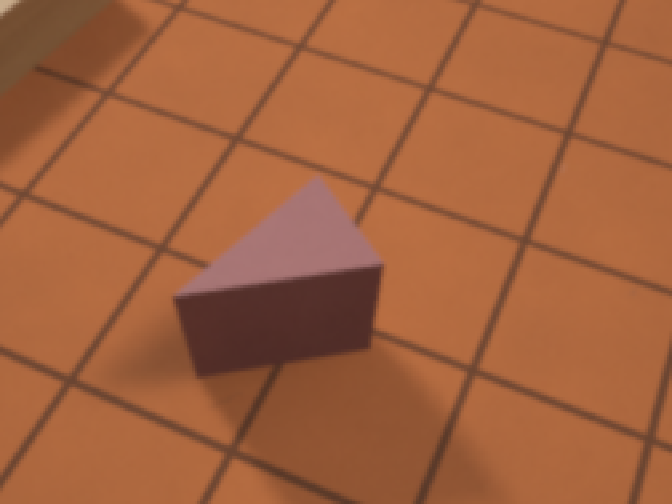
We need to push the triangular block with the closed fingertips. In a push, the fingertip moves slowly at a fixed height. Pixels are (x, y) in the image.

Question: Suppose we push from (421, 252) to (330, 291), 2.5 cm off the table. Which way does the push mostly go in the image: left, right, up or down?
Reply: left

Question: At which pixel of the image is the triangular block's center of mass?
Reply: (294, 291)

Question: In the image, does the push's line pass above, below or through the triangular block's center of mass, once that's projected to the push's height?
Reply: Below it

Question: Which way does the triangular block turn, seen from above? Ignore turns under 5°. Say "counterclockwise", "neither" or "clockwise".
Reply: clockwise
